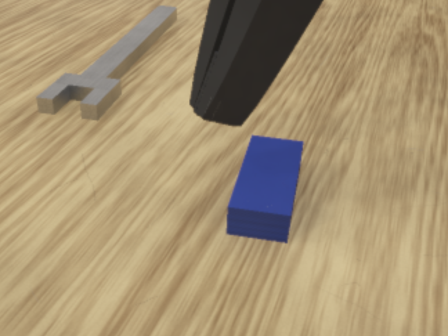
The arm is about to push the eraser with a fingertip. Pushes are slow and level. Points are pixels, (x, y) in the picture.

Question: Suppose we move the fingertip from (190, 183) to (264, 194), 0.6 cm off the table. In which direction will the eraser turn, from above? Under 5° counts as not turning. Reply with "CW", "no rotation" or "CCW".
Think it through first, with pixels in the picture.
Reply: In the picture, it goes mostly right.
The center of mass is at (267, 184).
The push's line passes below the center of mass.
Pushing right, below the center of mass, turns it counterclockwise.
Answer: CCW
